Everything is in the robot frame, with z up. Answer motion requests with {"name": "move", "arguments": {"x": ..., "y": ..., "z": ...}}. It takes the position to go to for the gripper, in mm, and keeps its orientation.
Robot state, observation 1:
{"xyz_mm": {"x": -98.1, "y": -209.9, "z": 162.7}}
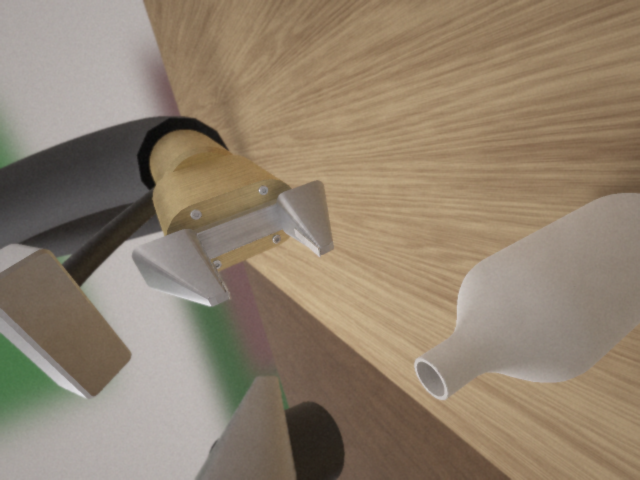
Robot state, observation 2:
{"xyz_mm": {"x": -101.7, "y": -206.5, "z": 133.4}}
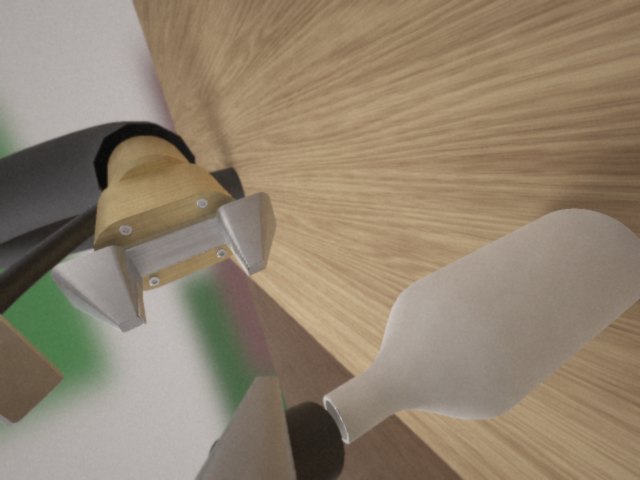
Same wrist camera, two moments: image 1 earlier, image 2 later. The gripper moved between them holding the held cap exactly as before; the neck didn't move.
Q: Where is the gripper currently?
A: {"x": -101.7, "y": -206.5, "z": 133.4}
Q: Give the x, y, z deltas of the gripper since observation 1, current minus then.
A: {"x": -3.6, "y": 3.4, "z": -29.3}
